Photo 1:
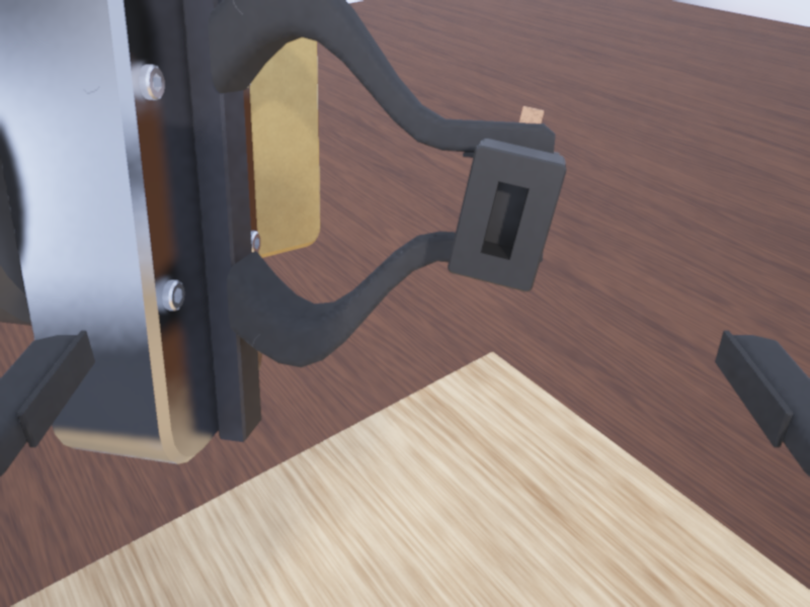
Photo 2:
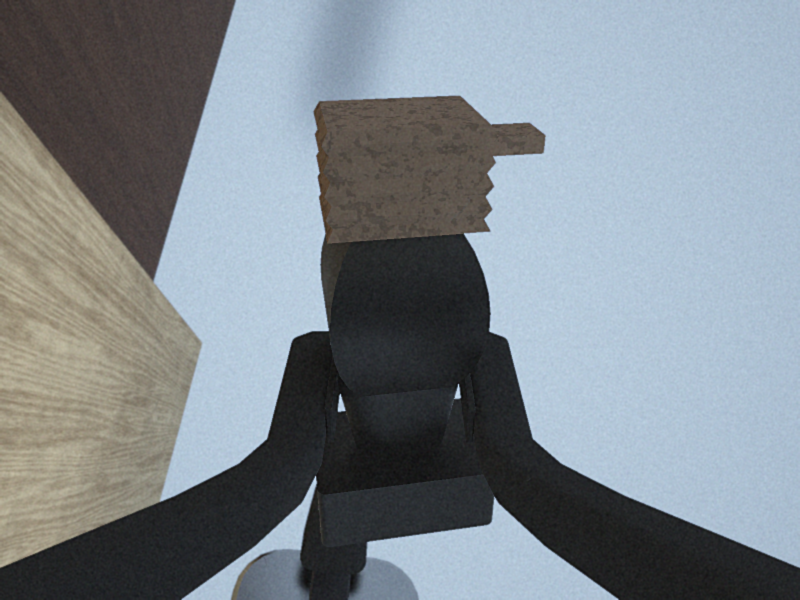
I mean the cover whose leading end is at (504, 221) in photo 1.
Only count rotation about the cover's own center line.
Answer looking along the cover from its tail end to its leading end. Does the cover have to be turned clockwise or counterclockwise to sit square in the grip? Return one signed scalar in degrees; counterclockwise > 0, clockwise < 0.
-9.8

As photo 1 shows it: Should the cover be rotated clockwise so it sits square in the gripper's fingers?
No

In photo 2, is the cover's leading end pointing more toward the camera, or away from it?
Away
